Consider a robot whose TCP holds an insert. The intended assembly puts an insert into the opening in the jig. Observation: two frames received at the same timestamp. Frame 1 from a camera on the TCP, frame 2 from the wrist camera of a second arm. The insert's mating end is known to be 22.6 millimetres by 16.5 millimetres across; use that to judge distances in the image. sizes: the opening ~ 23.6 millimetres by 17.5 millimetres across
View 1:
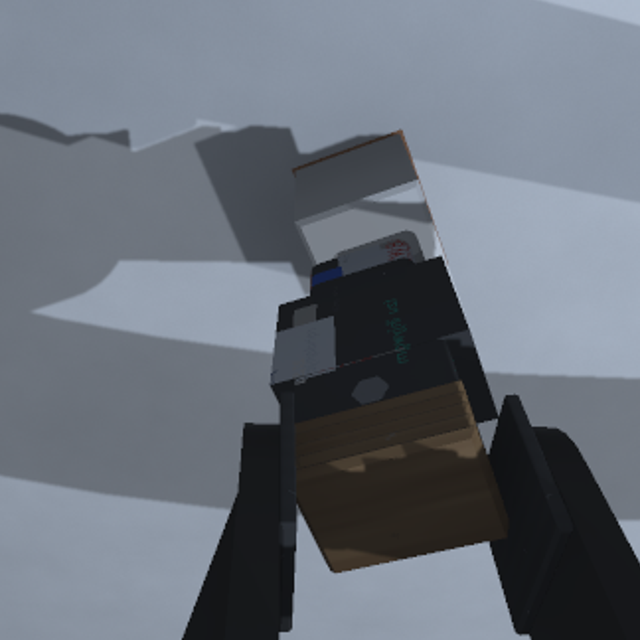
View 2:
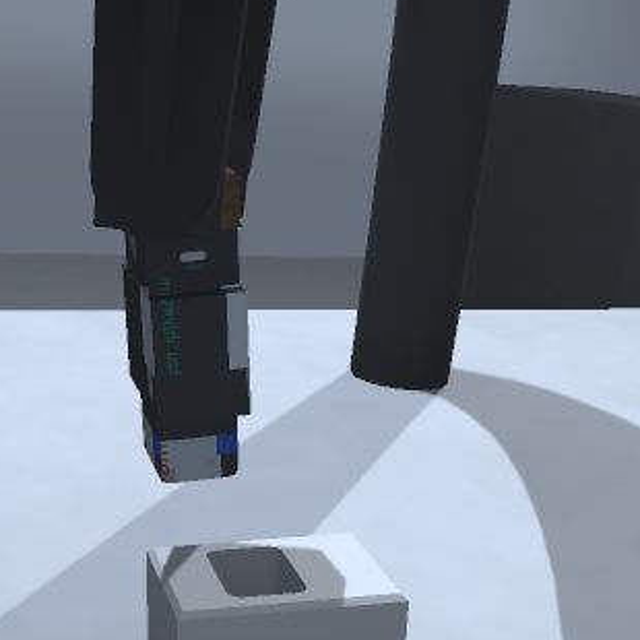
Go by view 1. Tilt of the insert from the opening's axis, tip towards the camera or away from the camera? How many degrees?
3° away
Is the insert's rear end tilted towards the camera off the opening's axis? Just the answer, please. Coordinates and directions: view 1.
yes
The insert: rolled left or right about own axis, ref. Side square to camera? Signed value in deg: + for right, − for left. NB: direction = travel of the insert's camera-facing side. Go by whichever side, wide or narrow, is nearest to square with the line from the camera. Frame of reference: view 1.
-12
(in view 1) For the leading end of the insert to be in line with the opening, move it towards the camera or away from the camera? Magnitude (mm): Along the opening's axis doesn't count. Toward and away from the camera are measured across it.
15 mm away
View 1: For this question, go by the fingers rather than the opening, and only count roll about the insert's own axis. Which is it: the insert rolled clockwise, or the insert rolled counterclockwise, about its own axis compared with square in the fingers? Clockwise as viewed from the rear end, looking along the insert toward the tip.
counterclockwise
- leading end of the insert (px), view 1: (367, 280)
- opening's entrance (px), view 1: (381, 267)
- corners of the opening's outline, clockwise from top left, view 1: (328, 255), (413, 227), (432, 280), (350, 305)
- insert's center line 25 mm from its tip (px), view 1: (377, 348)
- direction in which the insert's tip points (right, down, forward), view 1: [0.07, -0.38, 0.92]
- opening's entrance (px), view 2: (255, 570)
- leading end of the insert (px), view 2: (190, 461)
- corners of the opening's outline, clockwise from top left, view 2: (203, 551), (278, 545), (310, 591), (229, 598)
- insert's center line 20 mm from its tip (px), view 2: (185, 370)
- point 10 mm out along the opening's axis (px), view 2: (256, 529)
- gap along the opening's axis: 27 mm
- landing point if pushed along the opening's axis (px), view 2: (188, 578)
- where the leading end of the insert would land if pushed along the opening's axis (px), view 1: (358, 223)
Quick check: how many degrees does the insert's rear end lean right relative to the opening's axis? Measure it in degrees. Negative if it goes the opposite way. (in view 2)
-3
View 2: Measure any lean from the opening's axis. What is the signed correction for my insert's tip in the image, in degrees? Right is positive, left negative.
-3°
